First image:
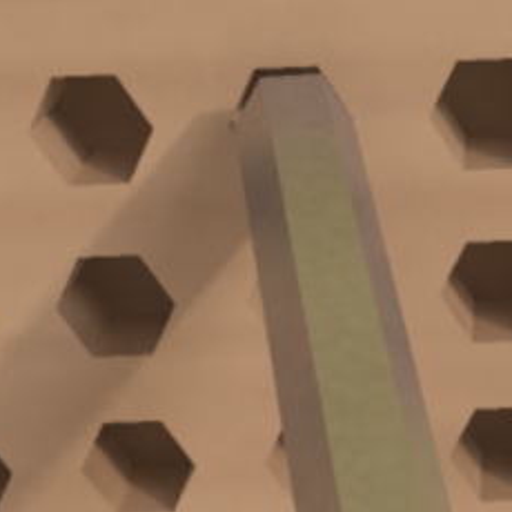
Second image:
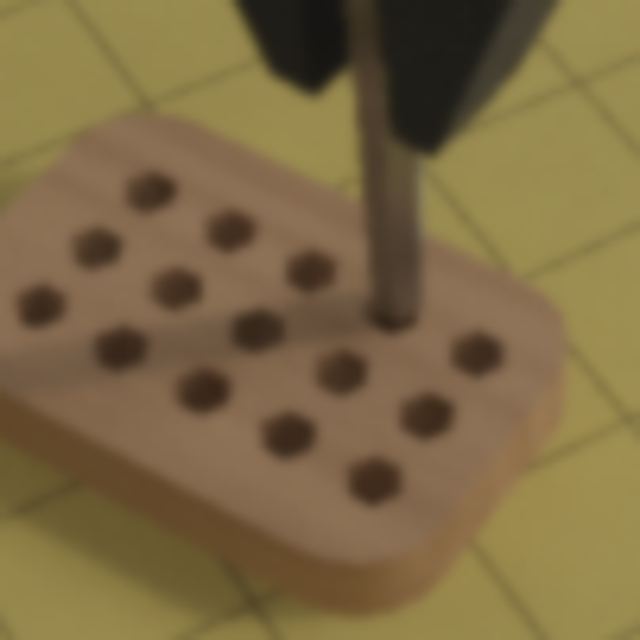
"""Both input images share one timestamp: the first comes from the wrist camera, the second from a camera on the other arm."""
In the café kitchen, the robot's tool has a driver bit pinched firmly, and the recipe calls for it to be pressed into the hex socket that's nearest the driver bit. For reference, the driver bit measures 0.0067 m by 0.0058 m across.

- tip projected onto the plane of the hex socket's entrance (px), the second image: [398, 309]
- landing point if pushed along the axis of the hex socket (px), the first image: [297, 109]
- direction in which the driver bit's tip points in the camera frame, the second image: [-0.04, 0.31, 0.95]
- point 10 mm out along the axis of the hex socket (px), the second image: [390, 255]
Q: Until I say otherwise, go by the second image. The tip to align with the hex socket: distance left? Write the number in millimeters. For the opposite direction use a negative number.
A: 1
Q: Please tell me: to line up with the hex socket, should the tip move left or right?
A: left
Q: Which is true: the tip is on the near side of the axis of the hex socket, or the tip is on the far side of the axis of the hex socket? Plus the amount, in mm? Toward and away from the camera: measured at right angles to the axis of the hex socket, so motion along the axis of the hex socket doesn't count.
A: 0 mm
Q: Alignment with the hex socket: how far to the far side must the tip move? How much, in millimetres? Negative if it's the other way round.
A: 0
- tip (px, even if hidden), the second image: [398, 296]
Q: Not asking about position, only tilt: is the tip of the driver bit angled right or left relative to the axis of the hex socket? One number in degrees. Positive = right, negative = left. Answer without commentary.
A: 1
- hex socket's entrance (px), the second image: [392, 312]
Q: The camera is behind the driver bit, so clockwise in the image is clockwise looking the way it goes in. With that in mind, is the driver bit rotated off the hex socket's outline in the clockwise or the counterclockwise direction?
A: It's rotated off in the clockwise direction.
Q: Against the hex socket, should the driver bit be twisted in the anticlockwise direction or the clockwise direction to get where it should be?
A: anticlockwise
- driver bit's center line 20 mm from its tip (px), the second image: [394, 226]
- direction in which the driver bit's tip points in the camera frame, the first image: [-0.18, -0.67, 0.72]
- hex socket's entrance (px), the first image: [290, 122]
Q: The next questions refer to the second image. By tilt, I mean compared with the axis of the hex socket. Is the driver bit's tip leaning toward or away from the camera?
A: It's leaning away from the camera.
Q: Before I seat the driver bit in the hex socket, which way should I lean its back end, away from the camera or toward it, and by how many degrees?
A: Away from the camera, by 19 degrees.
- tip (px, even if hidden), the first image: [293, 119]
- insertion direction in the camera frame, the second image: [-0.03, 0.60, 0.80]
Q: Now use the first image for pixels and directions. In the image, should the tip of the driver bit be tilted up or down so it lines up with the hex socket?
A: down
